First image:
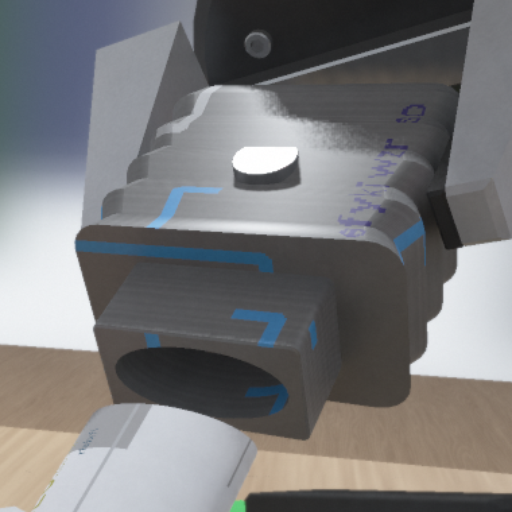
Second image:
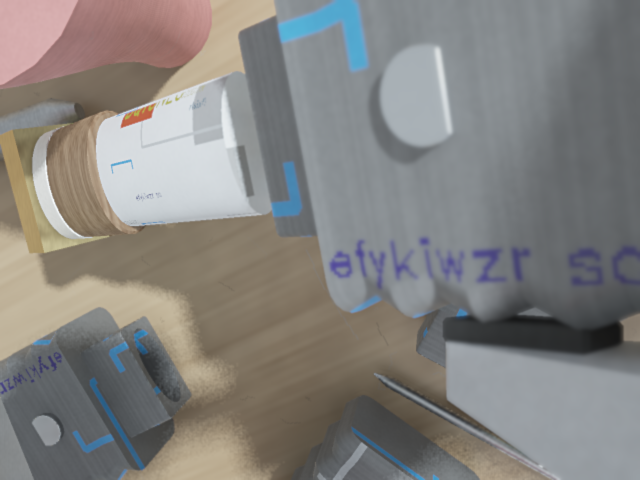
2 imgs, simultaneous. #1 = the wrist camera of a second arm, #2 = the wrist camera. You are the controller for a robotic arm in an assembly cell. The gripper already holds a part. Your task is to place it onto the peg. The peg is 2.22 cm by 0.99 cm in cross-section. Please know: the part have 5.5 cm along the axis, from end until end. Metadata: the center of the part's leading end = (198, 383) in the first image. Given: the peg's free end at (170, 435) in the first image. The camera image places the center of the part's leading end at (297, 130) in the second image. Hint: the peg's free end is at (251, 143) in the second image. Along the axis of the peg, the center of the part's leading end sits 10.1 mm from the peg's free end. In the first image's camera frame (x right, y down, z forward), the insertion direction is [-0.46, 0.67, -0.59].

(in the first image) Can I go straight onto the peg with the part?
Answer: Yes. It's lined up and straight, so push it straight on.
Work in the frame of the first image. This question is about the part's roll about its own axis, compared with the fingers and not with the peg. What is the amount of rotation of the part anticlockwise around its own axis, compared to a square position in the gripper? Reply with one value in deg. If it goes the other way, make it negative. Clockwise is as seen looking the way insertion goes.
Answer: 15
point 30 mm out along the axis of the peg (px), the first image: (251, 288)
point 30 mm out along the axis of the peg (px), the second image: (410, 108)
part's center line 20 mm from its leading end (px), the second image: (412, 105)
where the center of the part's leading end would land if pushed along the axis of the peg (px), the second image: (252, 141)
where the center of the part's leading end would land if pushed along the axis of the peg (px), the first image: (168, 437)
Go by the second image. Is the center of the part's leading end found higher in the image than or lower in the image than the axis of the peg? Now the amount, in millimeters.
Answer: 0.4 mm higher
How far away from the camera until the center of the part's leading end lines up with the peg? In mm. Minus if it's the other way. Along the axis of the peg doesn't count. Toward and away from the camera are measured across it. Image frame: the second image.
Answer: -0.4
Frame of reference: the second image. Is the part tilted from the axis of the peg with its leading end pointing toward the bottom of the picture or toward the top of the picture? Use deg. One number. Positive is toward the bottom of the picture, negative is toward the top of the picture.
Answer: 0
